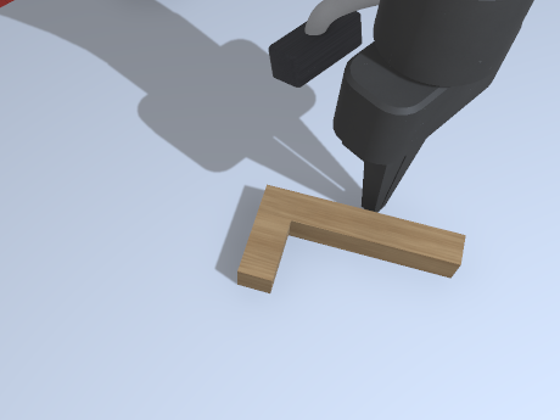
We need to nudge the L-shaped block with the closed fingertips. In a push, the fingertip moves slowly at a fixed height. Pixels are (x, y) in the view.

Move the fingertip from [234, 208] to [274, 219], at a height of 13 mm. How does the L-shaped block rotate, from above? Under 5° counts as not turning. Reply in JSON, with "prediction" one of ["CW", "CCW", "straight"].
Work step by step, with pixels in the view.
In the view, it goes mostly right.
The center of mass is at [334, 236].
The push's line passes through the center of mass.
Pushing right, through the center of mass, slides it with almost no turn.
Answer: {"prediction": "straight"}
